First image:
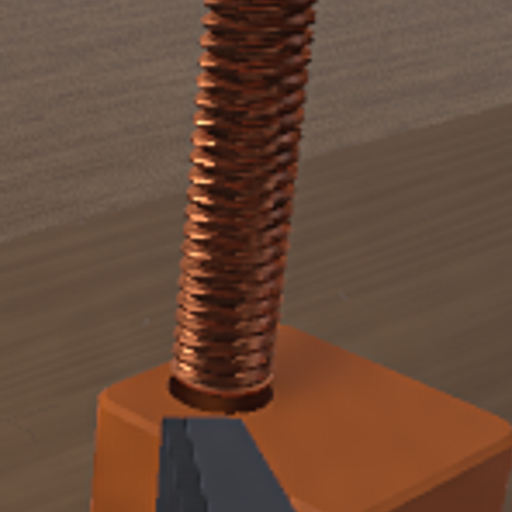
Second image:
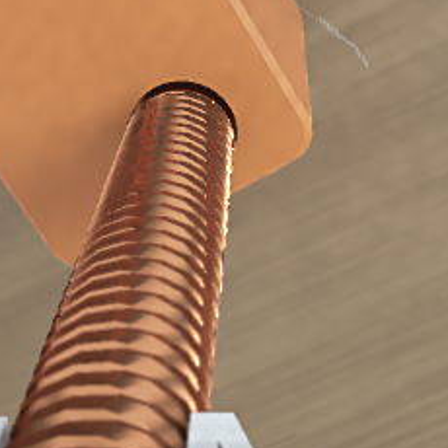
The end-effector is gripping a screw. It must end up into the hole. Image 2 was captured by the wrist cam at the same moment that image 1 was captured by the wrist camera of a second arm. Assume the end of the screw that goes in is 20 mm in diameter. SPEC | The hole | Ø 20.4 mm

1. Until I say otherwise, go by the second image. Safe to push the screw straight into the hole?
Yes. It's lined up and straight, so push it straight in.
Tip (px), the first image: (221, 375)
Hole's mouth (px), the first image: (220, 389)
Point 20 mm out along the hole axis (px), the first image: (230, 295)
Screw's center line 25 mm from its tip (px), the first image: (234, 255)
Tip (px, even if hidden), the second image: (181, 139)
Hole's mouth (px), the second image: (182, 133)
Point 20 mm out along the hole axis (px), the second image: (170, 179)
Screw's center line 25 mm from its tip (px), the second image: (166, 202)
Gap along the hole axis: 3 mm
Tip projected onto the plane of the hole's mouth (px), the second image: (182, 132)
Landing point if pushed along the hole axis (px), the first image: (220, 389)
